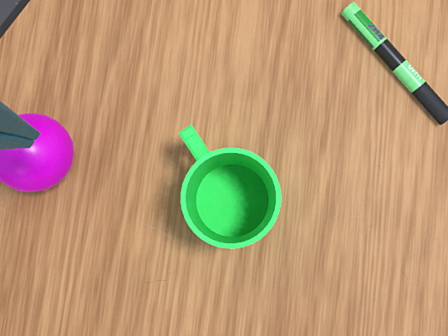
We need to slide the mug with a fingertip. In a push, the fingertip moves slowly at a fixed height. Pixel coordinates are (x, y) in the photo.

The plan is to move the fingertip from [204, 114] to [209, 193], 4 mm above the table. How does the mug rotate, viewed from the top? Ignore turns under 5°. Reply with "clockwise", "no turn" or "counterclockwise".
counterclockwise
